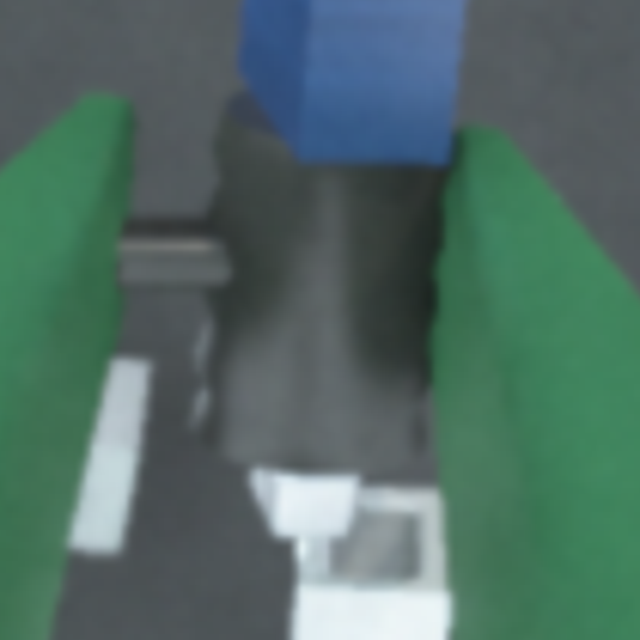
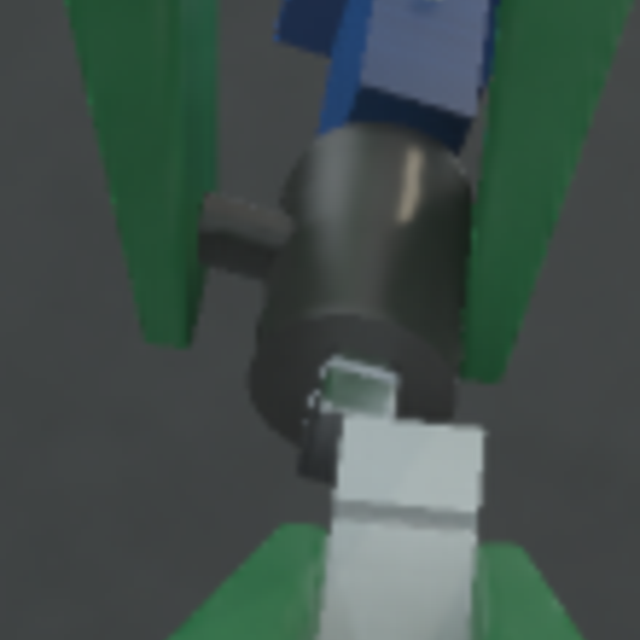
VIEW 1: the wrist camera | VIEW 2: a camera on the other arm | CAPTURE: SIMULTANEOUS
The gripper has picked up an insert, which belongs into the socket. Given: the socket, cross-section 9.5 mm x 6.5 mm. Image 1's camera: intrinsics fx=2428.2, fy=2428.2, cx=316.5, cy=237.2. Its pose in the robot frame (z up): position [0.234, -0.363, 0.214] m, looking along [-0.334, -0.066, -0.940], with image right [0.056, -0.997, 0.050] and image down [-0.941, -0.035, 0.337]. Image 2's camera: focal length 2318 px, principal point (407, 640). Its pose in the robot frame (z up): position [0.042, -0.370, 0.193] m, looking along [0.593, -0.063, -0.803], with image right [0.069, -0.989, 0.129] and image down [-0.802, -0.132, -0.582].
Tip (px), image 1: (302, 511)
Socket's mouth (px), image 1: (374, 537)
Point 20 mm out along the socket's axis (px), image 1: (395, 286)
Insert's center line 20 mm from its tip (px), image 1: (325, 244)
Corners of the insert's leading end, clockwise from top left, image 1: (253, 486), (327, 485), (353, 536), (276, 538)
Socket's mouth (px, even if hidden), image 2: (409, 473)
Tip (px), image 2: (343, 451)
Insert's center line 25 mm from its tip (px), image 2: (376, 227)
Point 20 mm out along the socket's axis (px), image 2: (429, 268)
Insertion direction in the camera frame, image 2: [-0.08, 0.86, -0.50]
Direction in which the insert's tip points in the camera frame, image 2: [-0.09, 0.79, -0.61]
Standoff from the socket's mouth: 1.7 mm
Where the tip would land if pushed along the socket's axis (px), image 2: (341, 469)
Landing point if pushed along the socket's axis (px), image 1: (301, 530)
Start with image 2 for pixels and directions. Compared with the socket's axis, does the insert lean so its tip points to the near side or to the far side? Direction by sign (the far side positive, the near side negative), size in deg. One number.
-7
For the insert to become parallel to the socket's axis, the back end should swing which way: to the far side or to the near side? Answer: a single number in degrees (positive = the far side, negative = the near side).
-7
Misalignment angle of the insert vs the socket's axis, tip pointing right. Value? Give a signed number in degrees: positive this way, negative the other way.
-1
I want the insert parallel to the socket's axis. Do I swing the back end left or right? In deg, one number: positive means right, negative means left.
-1
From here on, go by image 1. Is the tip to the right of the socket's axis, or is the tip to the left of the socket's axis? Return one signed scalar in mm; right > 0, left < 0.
-5.2
